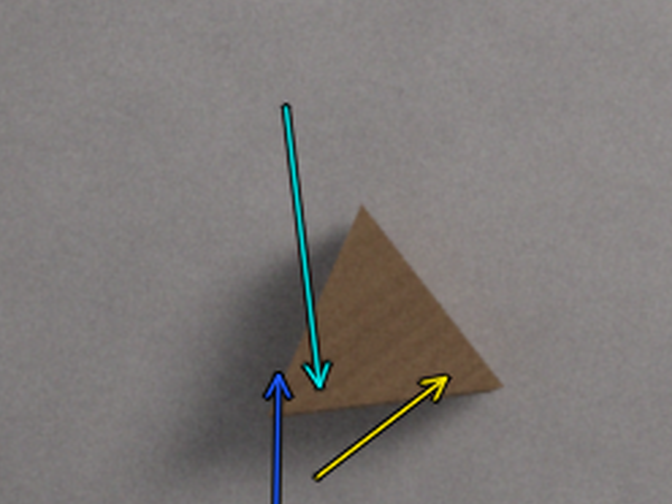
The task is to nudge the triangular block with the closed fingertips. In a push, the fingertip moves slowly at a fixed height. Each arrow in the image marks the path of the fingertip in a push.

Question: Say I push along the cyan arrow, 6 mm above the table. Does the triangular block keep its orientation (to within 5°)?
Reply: No
